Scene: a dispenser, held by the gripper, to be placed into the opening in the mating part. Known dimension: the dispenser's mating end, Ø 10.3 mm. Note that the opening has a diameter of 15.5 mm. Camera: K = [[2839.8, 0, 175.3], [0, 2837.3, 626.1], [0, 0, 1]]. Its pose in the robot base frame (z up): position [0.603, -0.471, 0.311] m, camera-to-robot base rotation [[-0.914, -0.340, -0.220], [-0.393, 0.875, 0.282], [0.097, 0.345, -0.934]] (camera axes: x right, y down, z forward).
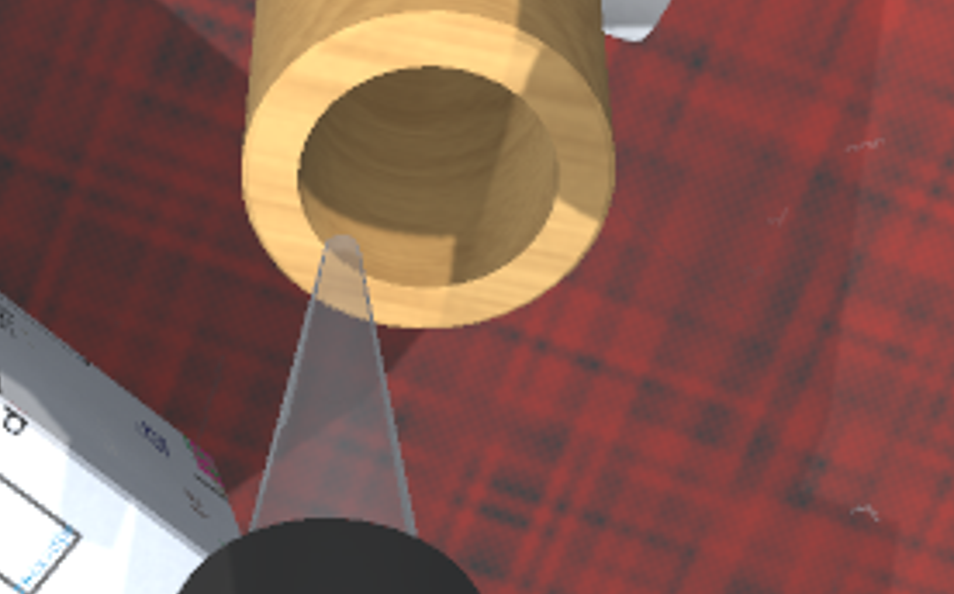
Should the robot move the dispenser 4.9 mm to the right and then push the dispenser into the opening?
Yes. It's already straight, so go ahead.
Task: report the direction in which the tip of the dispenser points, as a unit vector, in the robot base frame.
[0.00, -0.39, -0.92]
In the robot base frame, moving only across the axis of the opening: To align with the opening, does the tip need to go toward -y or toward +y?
-y
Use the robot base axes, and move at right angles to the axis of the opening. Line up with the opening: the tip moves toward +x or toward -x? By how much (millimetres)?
4.1 mm -x
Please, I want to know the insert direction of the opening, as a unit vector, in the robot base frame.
[0.00, -0.39, -0.92]
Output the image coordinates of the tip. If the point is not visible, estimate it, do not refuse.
(341, 249)
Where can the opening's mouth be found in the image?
(427, 180)
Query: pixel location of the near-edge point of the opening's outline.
(431, 66)
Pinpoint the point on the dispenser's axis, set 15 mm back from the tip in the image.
(337, 404)
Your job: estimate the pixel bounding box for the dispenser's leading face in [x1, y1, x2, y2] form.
[324, 234, 359, 264]
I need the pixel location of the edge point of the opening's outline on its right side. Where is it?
(558, 181)
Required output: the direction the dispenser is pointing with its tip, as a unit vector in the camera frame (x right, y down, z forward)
[0.06, -0.66, 0.75]
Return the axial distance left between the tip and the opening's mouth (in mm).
6.0
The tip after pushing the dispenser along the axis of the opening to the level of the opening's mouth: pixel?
(344, 193)
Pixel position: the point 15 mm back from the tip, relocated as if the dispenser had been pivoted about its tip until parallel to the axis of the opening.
(335, 404)
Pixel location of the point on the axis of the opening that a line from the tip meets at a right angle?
(427, 236)
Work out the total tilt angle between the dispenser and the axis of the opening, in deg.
0
